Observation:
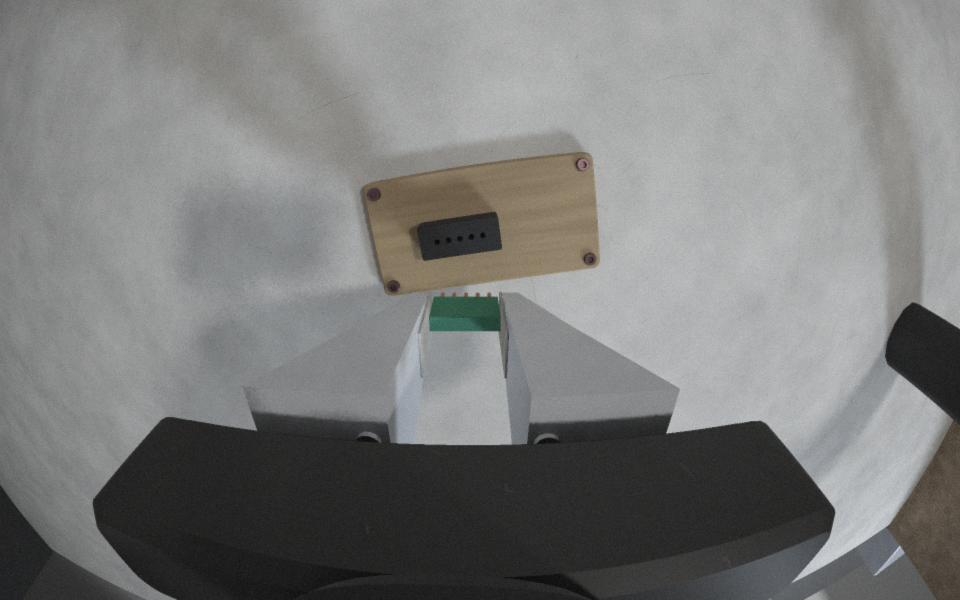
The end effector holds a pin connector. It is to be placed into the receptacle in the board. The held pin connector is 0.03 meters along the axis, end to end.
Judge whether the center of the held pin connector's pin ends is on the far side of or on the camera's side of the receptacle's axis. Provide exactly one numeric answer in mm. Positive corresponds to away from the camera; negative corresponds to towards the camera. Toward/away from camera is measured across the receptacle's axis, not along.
22.9
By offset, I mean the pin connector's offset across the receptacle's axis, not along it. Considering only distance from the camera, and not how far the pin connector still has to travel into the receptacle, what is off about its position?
It is too far from the camera
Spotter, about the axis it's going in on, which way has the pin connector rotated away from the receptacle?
Clockwise
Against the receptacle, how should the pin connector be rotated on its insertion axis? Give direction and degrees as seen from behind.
Anticlockwise 8.5°
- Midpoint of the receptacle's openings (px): (459, 238)
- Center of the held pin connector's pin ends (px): (466, 294)
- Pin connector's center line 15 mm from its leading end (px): (465, 308)
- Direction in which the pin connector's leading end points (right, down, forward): [0.00, -0.37, 0.93]
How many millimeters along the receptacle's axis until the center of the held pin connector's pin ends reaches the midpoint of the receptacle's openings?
Hard to tell when looking along the axis: roughly 0 to 14 mm. A side view would help.
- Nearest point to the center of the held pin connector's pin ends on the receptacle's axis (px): (459, 243)
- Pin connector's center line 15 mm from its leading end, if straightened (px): (465, 308)
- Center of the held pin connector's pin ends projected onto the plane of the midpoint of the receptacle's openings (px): (466, 288)
